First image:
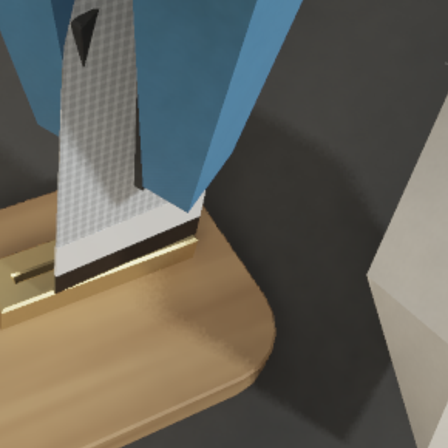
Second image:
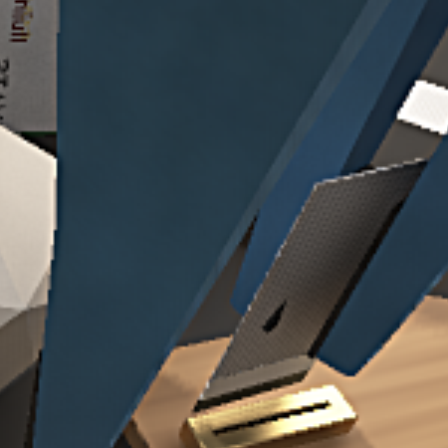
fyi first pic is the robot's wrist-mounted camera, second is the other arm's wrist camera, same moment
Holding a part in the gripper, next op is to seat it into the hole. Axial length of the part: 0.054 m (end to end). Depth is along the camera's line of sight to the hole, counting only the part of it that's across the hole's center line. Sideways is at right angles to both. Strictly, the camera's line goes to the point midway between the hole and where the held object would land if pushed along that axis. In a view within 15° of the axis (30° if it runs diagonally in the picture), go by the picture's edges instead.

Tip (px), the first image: [127, 261]
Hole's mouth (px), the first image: [91, 251]
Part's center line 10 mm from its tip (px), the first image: [133, 215]
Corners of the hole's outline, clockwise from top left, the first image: [12, 275], [161, 222], [165, 228], [15, 282]
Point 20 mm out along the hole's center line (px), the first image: [106, 164]
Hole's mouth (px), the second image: [272, 417]
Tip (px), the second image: [247, 396]
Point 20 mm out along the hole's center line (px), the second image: [312, 342]
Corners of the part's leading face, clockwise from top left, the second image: [194, 410], [298, 380], [299, 382], [195, 412]
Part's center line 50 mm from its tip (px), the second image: [376, 188]
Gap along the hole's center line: 1.8 mm
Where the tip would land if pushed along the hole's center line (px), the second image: [244, 402]
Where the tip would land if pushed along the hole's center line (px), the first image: [125, 268]
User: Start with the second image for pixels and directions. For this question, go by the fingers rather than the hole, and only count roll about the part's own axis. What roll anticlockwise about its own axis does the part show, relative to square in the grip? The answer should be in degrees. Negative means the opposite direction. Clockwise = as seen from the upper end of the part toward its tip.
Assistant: -26
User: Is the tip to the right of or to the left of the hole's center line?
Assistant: Left
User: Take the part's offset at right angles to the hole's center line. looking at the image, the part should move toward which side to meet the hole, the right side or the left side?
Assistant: the right side
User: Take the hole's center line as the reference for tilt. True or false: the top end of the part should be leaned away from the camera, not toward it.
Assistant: True
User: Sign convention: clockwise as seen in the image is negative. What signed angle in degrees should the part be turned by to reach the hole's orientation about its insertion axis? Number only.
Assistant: -3
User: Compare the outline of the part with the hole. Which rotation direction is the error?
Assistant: Counterclockwise
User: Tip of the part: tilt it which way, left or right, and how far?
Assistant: 4° to the right
